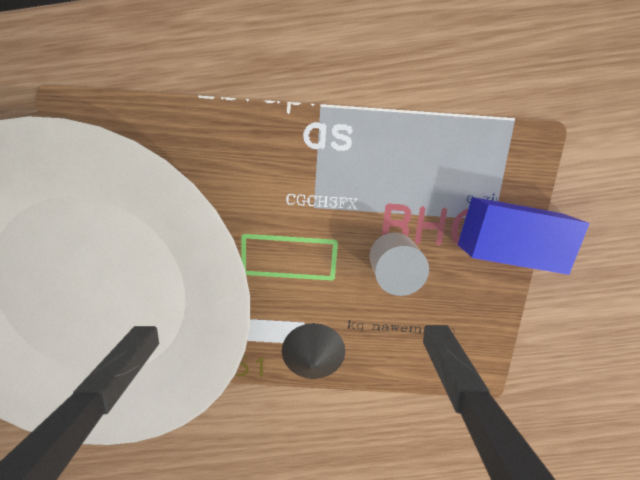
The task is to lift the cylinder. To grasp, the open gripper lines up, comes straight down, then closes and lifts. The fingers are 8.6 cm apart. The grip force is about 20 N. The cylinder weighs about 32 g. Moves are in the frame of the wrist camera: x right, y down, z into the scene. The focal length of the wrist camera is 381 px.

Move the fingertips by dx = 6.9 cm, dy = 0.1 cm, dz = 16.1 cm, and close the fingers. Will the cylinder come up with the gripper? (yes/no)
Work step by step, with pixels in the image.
Open fingertips: [341, 282] and [457, 282]
Their height above the table: 1.8 cm
Way in: clear.
The fingers overlap it by 1.6 cm from their tips.
They meet a corner or a slope.
That's too steep for friction to hold.
Answer: no

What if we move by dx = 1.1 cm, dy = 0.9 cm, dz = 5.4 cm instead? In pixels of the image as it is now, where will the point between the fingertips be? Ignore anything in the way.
[323, 324]

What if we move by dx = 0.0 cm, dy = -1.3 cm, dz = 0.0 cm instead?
[290, 293]
